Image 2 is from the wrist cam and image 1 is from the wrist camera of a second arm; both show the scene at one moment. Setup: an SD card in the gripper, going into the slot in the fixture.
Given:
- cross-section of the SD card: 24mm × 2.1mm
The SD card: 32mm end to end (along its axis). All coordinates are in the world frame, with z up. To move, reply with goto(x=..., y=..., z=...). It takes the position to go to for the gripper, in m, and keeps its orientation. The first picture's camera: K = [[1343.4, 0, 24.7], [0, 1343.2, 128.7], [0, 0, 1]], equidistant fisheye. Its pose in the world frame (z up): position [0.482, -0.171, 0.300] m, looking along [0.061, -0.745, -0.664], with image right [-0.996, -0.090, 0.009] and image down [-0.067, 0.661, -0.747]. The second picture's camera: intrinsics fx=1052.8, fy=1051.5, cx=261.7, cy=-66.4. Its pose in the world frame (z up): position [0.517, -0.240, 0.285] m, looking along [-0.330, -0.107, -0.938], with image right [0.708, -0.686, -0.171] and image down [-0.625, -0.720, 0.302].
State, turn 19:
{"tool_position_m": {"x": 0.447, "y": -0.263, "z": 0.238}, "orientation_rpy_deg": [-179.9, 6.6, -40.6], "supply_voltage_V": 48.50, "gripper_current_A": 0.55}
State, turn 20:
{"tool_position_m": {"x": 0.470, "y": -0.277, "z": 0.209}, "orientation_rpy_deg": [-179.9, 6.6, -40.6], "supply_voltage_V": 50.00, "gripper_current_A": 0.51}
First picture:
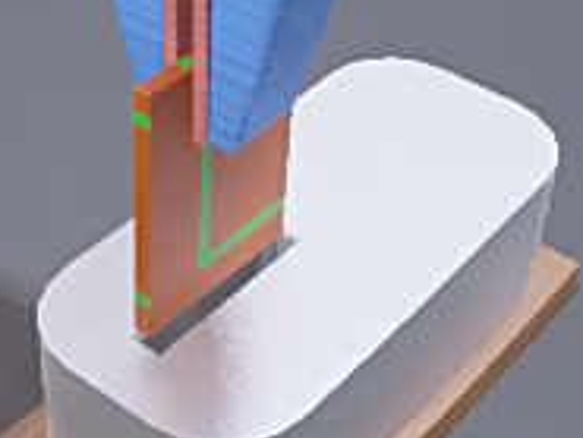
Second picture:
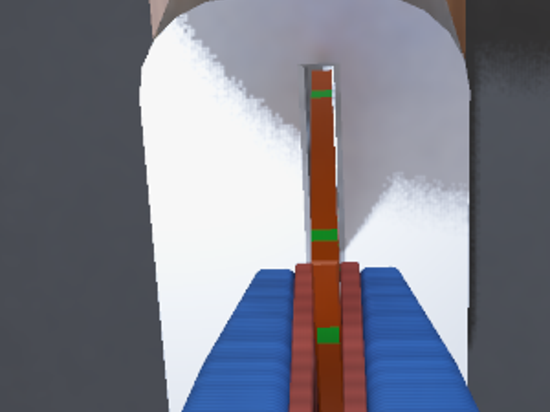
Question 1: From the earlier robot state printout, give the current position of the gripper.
{"x": 0.470, "y": -0.277, "z": 0.209}
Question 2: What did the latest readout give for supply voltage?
50.00 V
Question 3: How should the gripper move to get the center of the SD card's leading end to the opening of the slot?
goto(x=0.469, y=-0.278, z=0.208)
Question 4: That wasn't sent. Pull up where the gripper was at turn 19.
{"x": 0.447, "y": -0.263, "z": 0.238}
